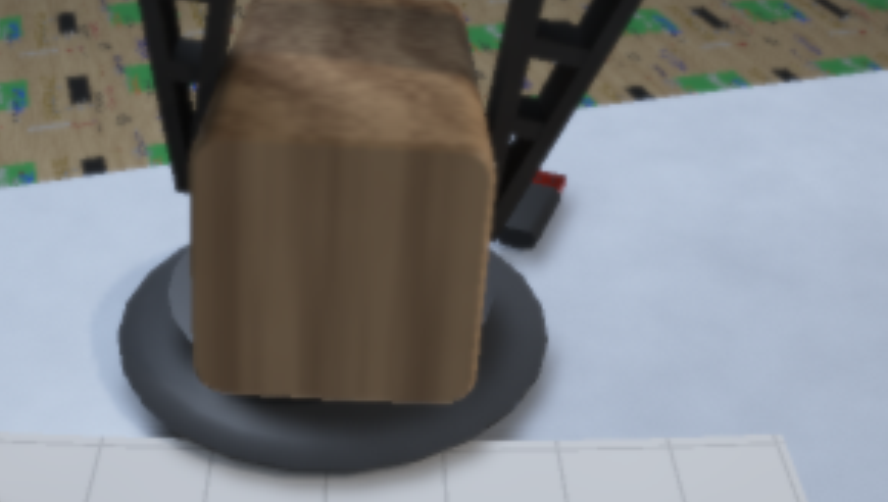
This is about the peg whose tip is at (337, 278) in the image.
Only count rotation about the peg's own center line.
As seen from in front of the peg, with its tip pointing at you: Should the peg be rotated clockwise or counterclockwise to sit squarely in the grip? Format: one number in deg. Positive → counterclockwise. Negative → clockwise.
-6.8
